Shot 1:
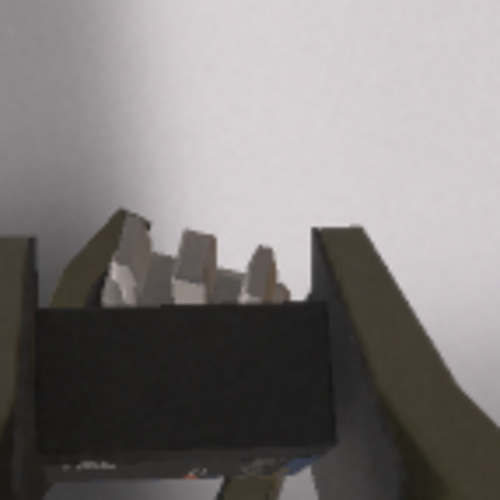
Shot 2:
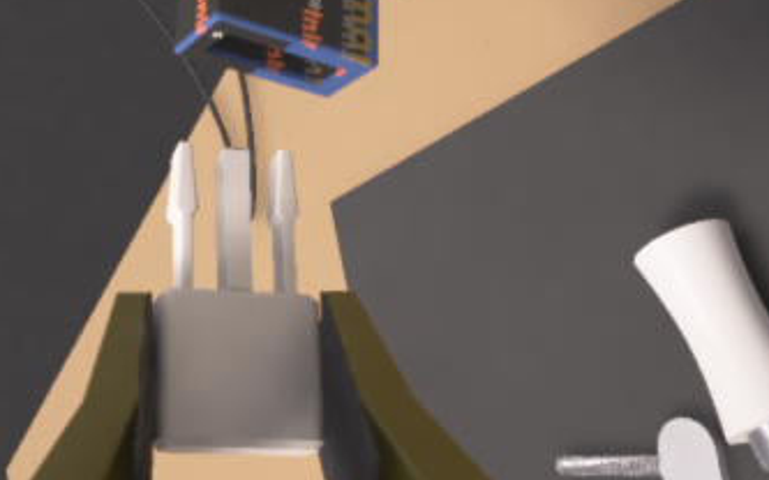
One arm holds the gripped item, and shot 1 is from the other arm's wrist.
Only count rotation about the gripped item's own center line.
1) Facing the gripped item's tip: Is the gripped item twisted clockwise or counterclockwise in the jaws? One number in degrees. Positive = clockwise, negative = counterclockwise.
-11.4
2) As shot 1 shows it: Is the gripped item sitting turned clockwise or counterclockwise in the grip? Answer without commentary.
Counterclockwise
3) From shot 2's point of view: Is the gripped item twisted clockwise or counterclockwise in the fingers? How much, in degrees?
Clockwise, 11.4 deg
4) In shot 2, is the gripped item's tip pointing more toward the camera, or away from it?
Away
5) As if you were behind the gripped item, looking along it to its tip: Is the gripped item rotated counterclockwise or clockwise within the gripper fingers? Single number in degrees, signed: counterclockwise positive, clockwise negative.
-11.4
